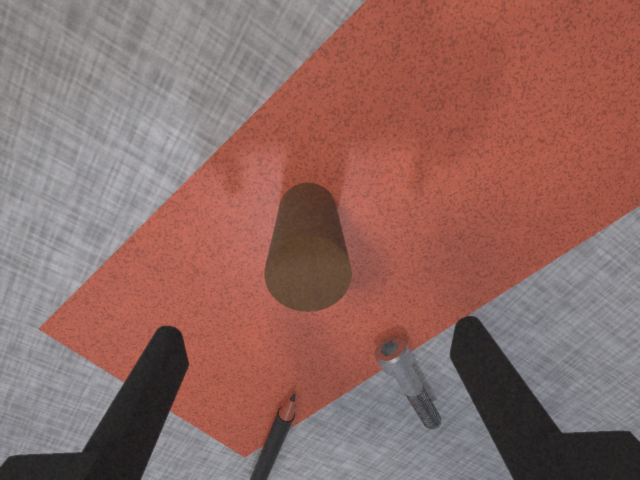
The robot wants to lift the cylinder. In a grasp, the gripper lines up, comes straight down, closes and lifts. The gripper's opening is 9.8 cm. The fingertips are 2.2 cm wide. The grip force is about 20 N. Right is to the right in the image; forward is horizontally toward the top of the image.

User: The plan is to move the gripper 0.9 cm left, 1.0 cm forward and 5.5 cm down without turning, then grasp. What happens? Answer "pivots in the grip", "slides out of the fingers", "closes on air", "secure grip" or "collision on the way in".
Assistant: secure grip
